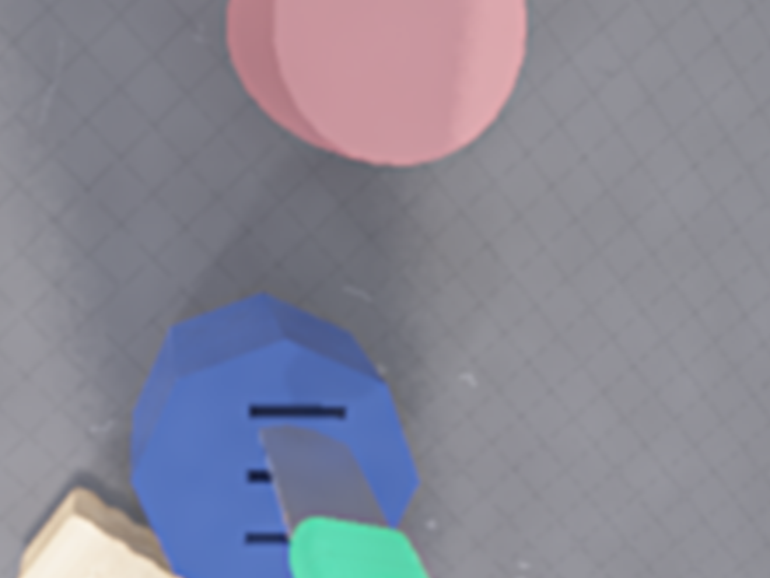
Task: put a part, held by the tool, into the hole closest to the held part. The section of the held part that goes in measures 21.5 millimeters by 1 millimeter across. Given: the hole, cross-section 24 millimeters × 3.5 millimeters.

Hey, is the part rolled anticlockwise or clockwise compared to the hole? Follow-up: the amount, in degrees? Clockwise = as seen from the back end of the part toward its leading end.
Clockwise, 10°

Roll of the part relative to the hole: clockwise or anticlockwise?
Clockwise

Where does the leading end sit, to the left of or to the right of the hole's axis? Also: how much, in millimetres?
Left, 1.1 mm

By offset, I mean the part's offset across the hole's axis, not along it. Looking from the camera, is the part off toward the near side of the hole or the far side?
Far side
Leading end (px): (299, 427)
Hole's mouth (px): (298, 411)
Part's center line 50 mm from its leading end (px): (331, 505)
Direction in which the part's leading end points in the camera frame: [-0.20, -0.39, 0.90]
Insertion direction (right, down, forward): [-0.20, -0.39, 0.90]

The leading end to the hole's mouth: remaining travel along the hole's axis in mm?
Unclear at this size: about 0 to 18 mm. A closer look would settle it.
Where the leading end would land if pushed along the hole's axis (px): (297, 422)
